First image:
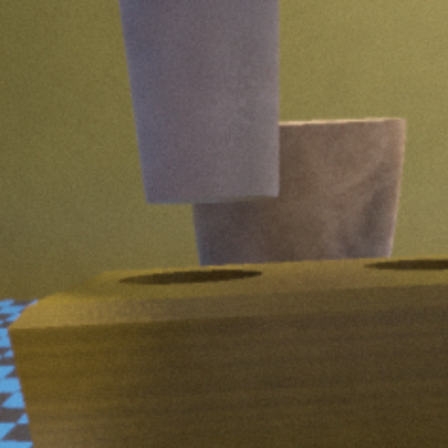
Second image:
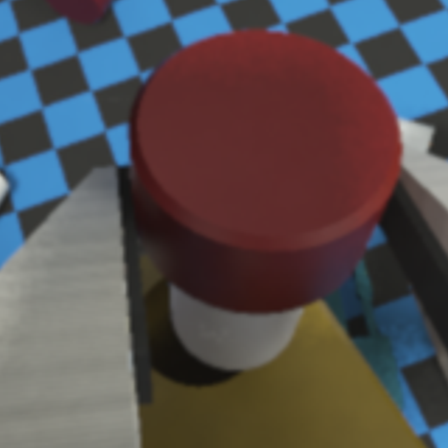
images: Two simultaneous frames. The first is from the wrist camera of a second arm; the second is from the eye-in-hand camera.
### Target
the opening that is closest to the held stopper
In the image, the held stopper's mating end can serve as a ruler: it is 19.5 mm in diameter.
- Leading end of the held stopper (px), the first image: [212, 200]
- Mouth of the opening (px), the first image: [191, 276]
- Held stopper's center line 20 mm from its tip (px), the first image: [200, 20]
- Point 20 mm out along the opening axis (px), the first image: [176, 107]
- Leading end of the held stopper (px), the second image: [234, 309]
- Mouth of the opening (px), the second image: [198, 325]
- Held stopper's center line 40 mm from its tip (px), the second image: [261, 150]
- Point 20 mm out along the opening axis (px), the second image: [203, 267]
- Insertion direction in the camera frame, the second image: [-0.03, 0.53, 0.85]
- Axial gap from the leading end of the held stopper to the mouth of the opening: 10 mm
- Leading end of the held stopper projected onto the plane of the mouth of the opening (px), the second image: [229, 334]
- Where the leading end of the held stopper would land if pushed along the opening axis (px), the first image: [217, 272]

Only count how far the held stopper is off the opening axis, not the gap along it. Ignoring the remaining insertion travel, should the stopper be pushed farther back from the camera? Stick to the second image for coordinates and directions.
Yes.

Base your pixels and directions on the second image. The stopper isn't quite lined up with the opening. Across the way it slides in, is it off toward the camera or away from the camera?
toward

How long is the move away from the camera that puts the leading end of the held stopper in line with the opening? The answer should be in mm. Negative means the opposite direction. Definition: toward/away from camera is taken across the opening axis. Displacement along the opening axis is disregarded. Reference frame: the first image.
-3

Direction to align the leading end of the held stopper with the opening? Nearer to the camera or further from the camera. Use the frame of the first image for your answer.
Nearer
